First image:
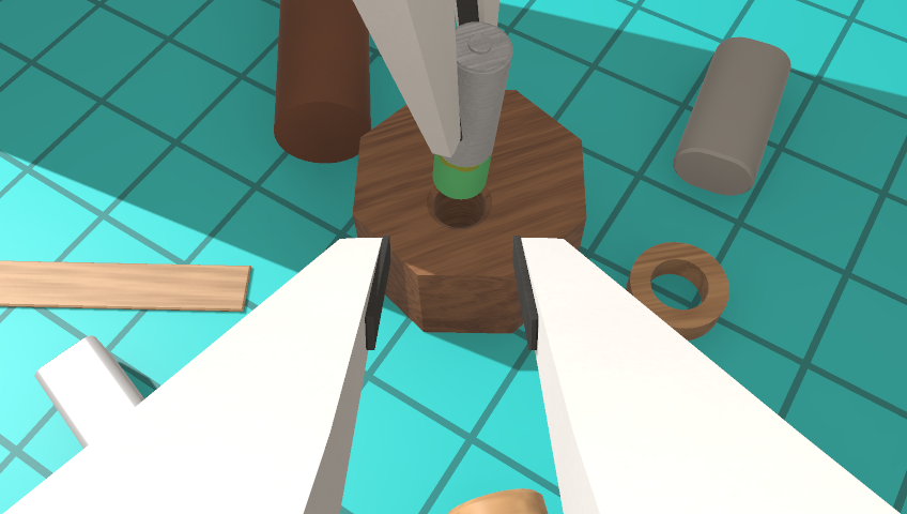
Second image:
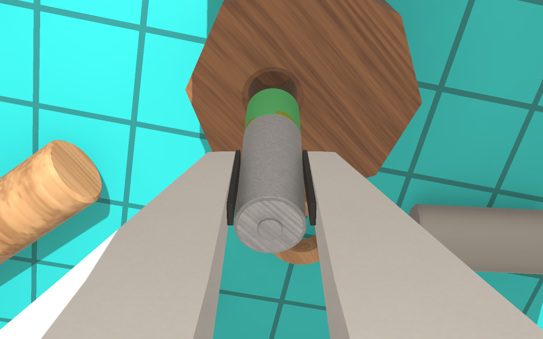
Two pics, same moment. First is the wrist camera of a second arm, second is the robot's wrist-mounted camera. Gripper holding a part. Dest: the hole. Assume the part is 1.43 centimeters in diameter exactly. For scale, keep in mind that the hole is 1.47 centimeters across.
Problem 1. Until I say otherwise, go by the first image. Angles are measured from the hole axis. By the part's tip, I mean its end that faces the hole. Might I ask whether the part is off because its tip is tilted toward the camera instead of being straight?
No
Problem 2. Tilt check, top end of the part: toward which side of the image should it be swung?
Left
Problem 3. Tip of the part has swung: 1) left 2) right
1
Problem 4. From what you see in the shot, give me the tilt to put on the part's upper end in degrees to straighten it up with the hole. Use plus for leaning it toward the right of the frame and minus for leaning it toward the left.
-5°
